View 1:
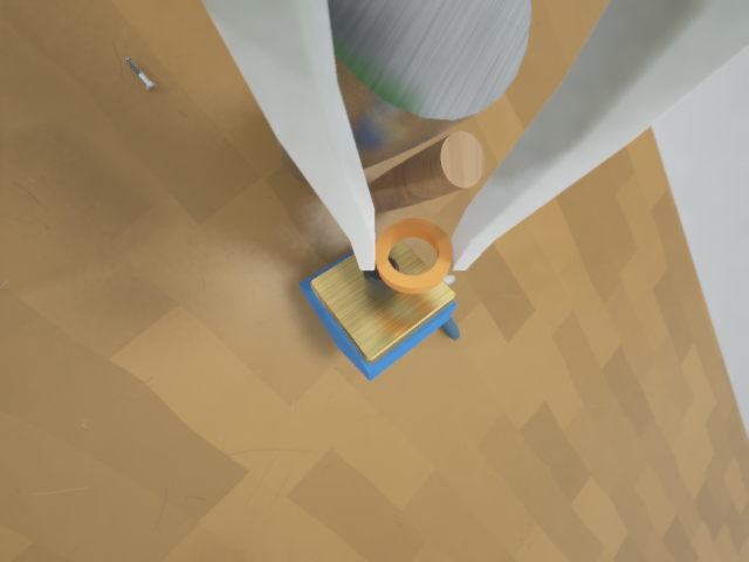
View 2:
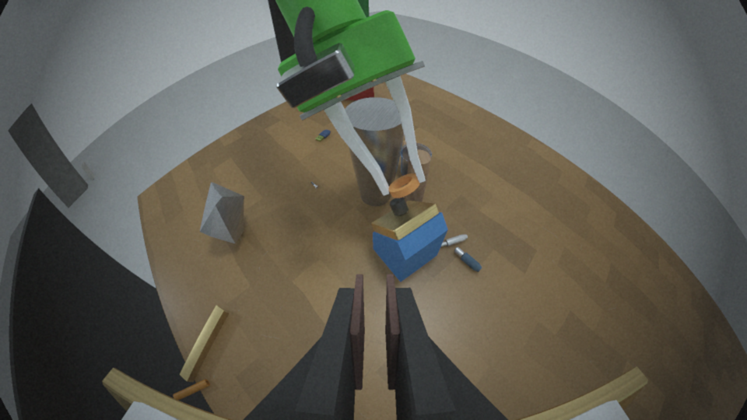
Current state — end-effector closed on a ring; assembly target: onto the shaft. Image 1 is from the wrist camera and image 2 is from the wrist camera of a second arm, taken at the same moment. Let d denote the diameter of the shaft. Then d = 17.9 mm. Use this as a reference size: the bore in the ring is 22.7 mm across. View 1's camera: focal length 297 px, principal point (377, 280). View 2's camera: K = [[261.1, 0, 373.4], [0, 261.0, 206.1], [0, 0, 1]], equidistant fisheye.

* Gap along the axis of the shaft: 8.1 mm
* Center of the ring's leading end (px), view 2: (405, 188)
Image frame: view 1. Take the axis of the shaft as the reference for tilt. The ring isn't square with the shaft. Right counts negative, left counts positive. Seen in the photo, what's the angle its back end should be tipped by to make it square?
-3.9°
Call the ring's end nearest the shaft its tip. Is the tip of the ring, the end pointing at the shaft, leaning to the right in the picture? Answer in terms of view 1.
Yes
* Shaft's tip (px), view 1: (381, 267)
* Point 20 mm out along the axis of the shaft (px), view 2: (389, 183)
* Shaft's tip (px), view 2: (396, 199)
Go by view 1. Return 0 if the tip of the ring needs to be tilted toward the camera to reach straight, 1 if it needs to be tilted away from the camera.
0
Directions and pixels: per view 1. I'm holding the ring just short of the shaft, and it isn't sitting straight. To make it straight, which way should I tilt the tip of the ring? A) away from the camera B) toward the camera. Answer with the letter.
B
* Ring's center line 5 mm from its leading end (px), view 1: (412, 254)
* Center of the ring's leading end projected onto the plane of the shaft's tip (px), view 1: (411, 268)
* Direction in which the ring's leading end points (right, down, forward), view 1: [0.10, 0.34, 0.93]
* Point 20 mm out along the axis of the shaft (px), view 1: (381, 242)
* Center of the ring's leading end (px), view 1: (412, 259)
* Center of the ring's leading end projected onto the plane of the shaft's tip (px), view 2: (408, 195)
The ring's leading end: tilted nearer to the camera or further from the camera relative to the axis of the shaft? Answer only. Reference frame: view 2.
Further
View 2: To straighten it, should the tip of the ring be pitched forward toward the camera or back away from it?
The tip should be pitched forward toward the camera.
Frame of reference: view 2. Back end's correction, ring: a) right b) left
a
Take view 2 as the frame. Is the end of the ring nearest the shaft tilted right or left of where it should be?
right
